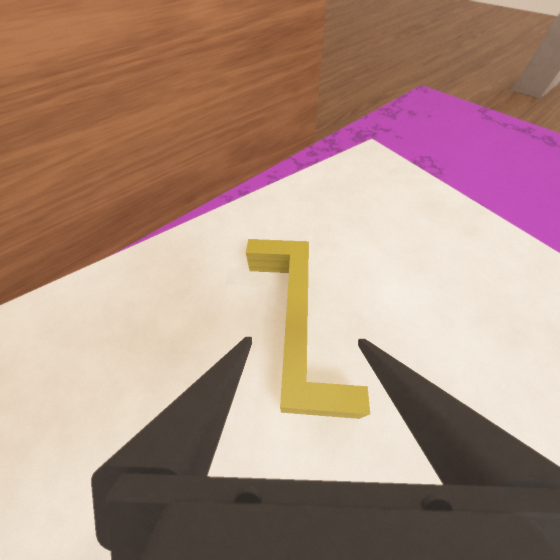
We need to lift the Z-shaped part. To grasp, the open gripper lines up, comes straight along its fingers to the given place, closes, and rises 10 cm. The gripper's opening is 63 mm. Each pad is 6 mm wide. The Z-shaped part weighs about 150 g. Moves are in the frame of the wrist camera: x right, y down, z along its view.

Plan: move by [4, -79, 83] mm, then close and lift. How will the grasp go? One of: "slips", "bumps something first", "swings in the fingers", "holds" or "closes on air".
closes on air

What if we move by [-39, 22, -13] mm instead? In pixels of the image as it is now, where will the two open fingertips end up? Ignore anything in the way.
[179, 384] and [293, 387]

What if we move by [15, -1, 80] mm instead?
[278, 319] and [348, 320]

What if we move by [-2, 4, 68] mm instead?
[258, 327] and [332, 328]

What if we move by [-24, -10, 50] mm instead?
[228, 312] and [308, 314]

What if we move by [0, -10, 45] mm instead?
[258, 313] and [340, 314]

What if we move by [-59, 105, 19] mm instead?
[167, 490] and [260, 493]

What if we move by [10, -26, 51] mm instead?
[271, 293] and [350, 294]

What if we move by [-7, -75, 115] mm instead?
[256, 242] and [317, 242]
